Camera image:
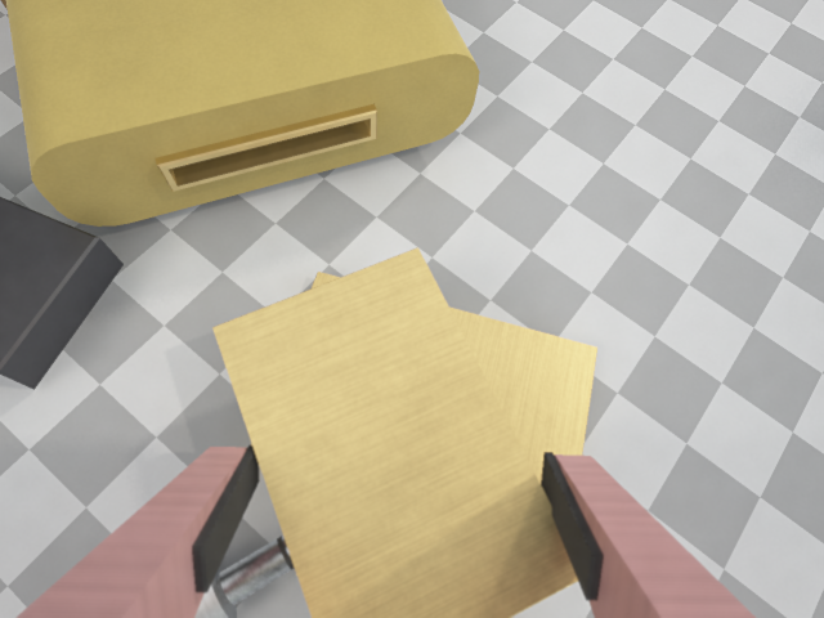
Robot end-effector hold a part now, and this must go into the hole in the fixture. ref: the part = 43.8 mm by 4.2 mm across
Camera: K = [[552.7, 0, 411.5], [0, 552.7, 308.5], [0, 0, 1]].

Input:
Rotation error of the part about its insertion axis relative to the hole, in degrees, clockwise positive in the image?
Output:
-2
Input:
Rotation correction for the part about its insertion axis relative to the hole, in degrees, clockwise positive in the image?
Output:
+2
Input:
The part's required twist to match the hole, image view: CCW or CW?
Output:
CW
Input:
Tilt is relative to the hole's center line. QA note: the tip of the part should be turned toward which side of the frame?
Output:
Right
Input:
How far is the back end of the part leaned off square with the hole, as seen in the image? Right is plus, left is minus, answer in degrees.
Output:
4°
